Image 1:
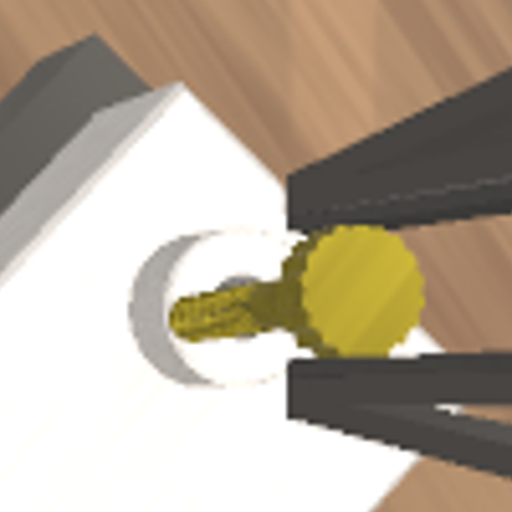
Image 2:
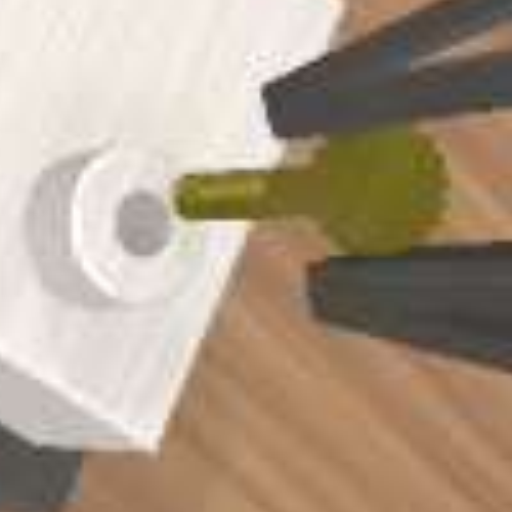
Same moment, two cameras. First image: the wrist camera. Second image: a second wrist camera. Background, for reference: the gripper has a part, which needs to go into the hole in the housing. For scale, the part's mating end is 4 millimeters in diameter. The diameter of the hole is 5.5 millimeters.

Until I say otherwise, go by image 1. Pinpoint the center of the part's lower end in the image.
(189, 319)

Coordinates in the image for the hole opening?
(242, 306)

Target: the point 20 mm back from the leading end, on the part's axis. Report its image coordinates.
(334, 295)

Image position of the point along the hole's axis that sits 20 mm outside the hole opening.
(377, 294)

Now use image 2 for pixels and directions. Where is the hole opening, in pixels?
(143, 223)

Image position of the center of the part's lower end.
(190, 197)

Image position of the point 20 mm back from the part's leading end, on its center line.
(360, 188)

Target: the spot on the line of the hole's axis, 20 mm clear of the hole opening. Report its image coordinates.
(320, 201)

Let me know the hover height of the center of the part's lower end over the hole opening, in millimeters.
0 mm

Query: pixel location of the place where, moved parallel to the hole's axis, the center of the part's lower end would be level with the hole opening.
(186, 197)

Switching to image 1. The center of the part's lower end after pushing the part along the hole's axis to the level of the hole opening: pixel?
(187, 319)

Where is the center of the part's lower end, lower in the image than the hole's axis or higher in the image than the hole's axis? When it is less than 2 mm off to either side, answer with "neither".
neither

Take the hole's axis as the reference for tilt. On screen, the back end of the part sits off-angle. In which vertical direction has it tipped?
Up

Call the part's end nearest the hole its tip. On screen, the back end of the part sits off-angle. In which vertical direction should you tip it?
Down

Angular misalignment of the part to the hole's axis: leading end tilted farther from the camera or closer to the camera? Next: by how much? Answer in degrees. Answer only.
closer, 4 degrees

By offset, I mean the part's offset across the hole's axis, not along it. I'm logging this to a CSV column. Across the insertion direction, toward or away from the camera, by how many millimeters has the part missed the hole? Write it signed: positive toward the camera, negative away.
5
